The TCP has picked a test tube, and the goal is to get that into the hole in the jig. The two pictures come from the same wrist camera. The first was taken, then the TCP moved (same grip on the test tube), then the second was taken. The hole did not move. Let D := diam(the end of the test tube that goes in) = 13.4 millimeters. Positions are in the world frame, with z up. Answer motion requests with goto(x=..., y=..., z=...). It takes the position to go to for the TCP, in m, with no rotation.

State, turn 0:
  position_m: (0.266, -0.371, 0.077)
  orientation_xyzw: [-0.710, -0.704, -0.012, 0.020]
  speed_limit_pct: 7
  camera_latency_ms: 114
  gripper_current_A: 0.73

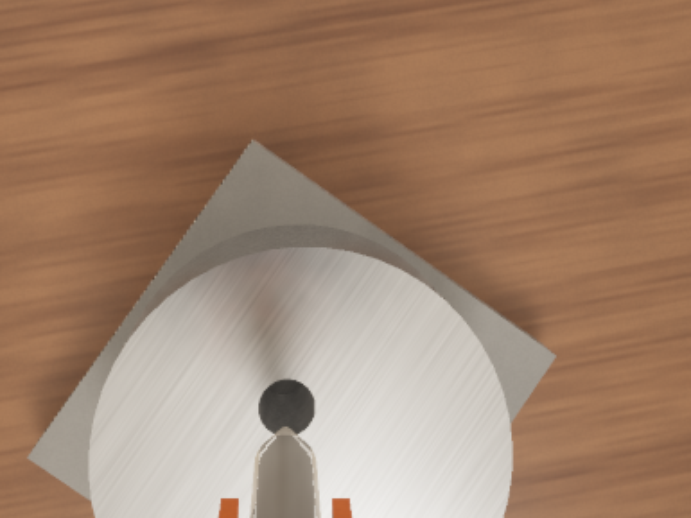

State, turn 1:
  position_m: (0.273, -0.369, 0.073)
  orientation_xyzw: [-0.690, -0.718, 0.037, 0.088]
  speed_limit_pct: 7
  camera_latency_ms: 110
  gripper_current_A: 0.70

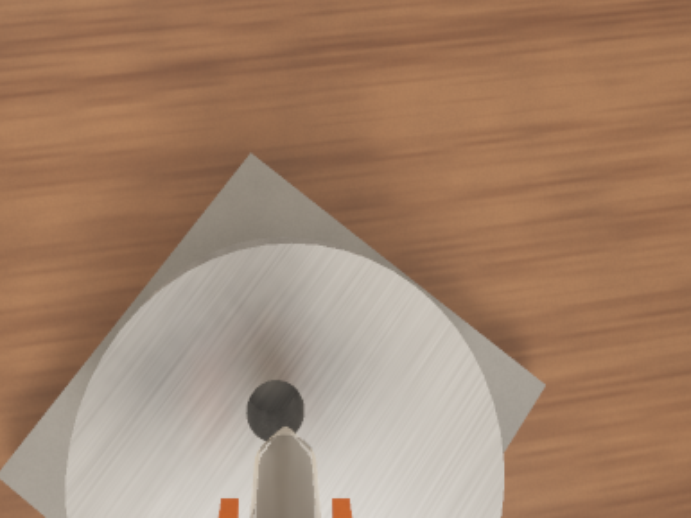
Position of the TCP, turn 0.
(0.266, -0.371, 0.077)
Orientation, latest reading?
[-0.690, -0.718, 0.037, 0.088]
